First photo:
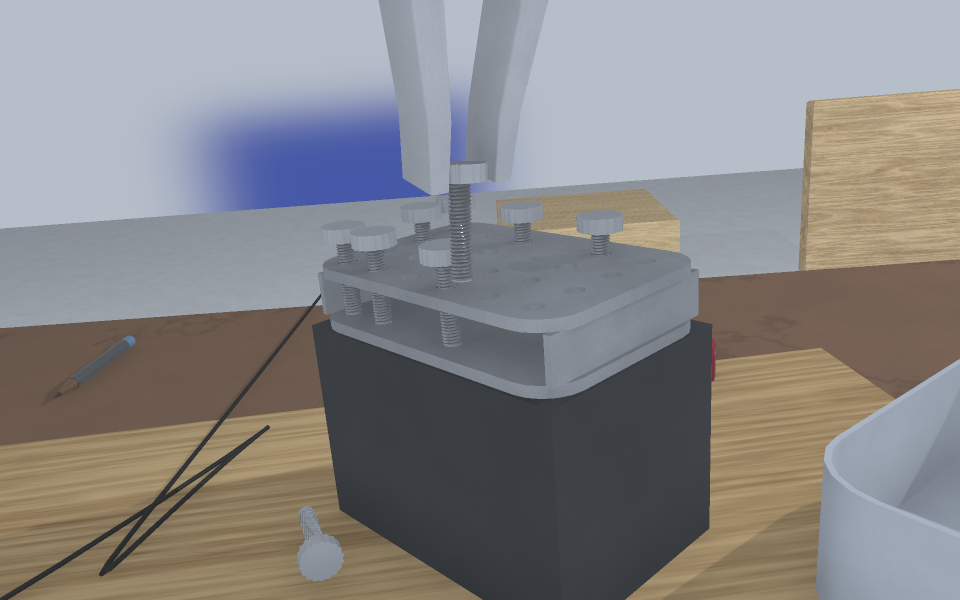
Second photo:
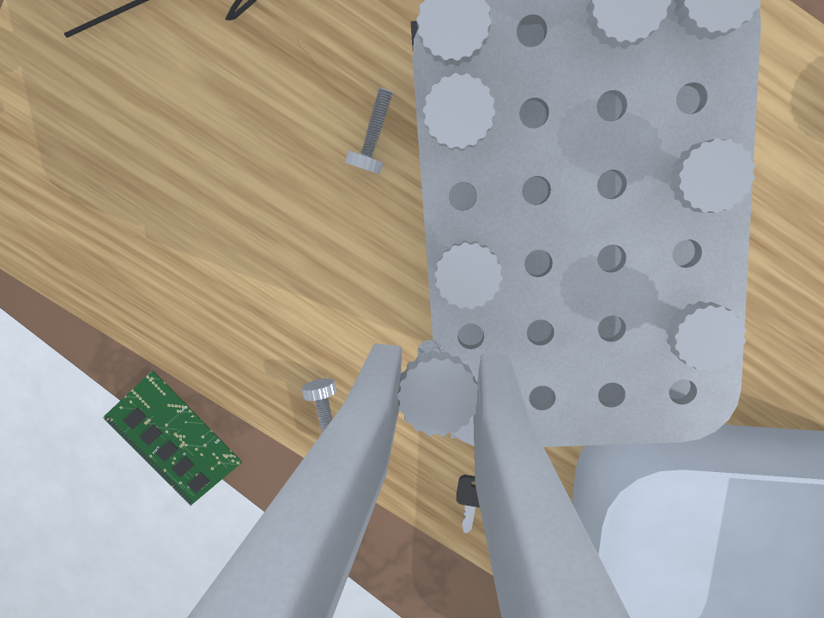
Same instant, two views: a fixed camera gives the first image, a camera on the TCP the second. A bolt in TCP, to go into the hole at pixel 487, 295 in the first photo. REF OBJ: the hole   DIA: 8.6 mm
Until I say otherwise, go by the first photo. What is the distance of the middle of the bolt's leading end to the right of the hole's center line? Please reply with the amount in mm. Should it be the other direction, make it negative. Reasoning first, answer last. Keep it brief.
Leading end at (462, 280), hole at (487, 295)
Gap along the axis ≈ 9.6 mm
Pushed straight in, it lands at (464, 306)
Its miss has a component of 24.0 px left
Scale that way ≈ 2.79 px/mm
Offset = 24.0 / 2.79 = 8.6 mm
=> -8.6
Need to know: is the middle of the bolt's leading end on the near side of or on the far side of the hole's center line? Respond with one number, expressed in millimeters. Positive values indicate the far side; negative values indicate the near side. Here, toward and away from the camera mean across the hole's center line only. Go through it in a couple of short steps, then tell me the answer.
The first photo: leading end at (462, 280), hole at (487, 295)
The second photo: leading end at (429, 351), hole at (470, 336)
Let g be the gap along the axis, d the offset away from the first photo's camera, and s the offset to the right in the first photo
s ≈ -8.6 mm
In the first photo it looks 6.1 mm out along the axis: 0.95 g + 0.31 d = 6.1
In the second photo it looks 3.2 mm out along the axis: 0.26 g - 0.68 d + 0.69 s = 3.2
Solving: g = 9.6 mm, d = -9.8 mm
=> -9.8
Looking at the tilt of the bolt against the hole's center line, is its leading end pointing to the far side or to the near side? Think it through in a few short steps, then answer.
If it were straight, the bolt would be seen about 73° from end-on
It's seen about 78° from end-on
Its rear end leans 78 - 73 = 5° to the far side, so its leading end points to the near side
=> near side
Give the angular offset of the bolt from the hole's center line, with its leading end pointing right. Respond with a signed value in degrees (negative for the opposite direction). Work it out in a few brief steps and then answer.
Leading end at (462, 280)
30 mm back along its center line: (459, 193)
If it were straight, that would be at (454, 195)
The difference has a component of 5.1 px right
At about 2.95 px/mm, that's 5.1 / 2.95 = 1.7 mm
Its rear end leans asin(1.7 / 30) = 3° that way, so its leading end points left
=> -3
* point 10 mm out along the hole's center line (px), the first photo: (485, 269)
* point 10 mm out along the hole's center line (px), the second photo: (471, 345)
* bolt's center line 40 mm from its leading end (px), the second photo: (438, 397)
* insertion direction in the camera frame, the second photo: [0.08, -0.21, 0.97]
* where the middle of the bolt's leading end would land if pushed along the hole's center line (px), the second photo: (431, 342)
